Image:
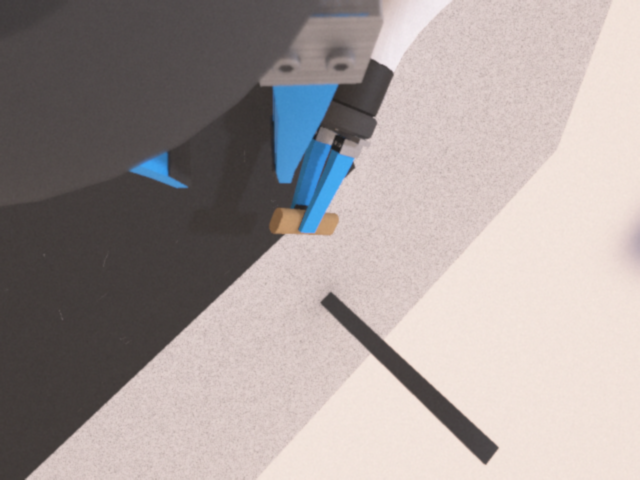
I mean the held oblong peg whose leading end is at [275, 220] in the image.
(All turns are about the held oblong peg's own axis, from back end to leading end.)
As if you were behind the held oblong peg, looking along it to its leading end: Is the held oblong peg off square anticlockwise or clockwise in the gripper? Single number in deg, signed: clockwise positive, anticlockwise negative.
-3

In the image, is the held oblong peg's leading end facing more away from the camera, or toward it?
Toward
